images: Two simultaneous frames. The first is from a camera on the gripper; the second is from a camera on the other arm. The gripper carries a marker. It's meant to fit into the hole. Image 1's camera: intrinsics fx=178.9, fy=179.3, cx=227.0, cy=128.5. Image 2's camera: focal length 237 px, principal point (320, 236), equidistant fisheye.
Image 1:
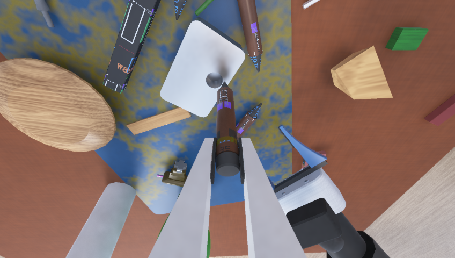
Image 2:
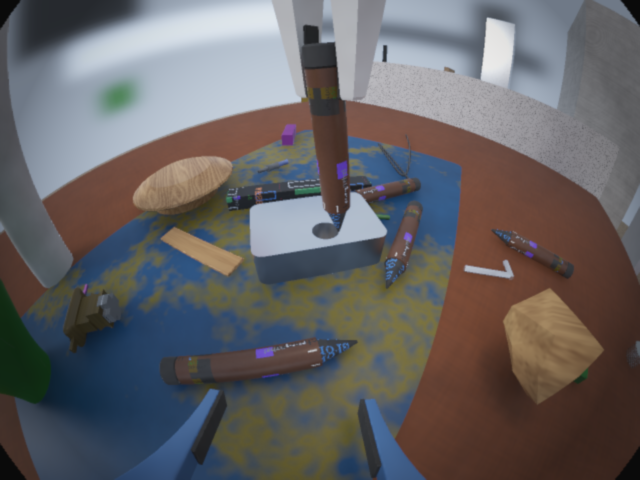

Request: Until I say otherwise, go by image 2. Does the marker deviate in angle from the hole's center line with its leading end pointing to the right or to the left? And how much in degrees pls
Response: 6° right
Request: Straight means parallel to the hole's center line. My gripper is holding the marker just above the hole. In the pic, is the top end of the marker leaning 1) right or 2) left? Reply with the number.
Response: 2
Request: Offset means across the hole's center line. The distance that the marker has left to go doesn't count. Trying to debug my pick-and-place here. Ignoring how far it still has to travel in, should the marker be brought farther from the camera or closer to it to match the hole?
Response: Farther
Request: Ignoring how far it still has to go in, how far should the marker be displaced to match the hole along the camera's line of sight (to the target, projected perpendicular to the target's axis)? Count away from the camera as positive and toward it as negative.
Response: +7 mm
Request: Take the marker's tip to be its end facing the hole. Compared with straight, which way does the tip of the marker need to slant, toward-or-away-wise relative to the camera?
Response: Toward the camera
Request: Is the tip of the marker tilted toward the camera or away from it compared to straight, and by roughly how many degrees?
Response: Away from the camera, 7°
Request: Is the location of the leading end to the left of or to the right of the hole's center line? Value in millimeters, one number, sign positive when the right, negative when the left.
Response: 9
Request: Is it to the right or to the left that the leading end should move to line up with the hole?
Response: Left
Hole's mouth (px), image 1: (214, 80)
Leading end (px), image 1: (224, 82)
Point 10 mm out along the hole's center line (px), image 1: (214, 84)
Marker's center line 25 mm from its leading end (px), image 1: (225, 96)
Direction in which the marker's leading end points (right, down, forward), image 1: [-0.03, -0.72, 0.69]
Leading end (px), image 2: (338, 231)
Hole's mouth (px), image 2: (325, 230)
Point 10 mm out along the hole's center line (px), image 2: (325, 218)
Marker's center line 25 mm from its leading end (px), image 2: (336, 199)
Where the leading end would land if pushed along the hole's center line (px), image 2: (338, 237)
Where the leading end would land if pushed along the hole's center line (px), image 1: (224, 80)
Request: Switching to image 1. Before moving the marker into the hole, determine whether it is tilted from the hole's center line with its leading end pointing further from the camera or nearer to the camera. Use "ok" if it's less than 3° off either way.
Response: Nearer
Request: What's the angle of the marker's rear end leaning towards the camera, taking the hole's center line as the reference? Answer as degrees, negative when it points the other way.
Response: -9
